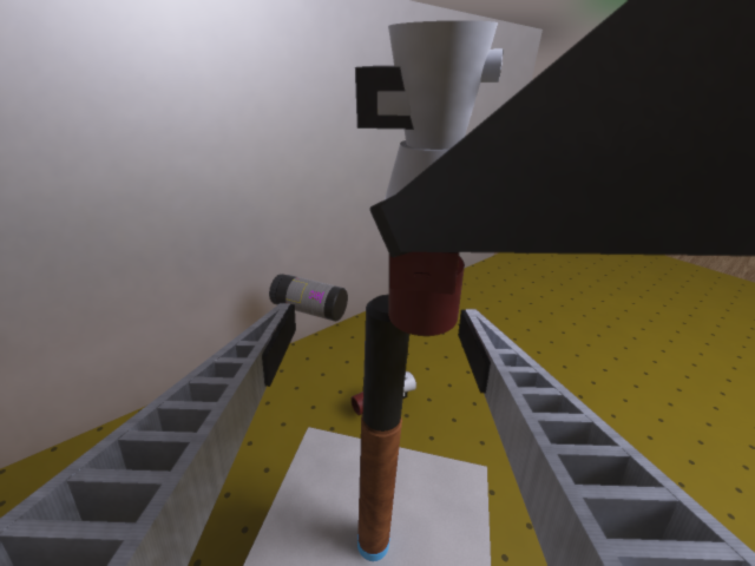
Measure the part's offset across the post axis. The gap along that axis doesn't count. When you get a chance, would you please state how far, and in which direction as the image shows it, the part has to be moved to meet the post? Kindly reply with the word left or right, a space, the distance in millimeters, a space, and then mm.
left 11.4 mm
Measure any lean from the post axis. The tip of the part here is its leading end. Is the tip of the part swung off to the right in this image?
Yes.
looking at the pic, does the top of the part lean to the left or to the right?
left
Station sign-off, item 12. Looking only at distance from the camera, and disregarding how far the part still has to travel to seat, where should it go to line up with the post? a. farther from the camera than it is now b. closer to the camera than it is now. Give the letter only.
a
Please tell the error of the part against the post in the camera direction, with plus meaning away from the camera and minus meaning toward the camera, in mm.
-6.1 mm
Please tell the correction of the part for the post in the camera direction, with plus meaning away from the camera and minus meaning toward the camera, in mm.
+6.1 mm
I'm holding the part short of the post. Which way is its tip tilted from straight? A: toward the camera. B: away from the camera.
B
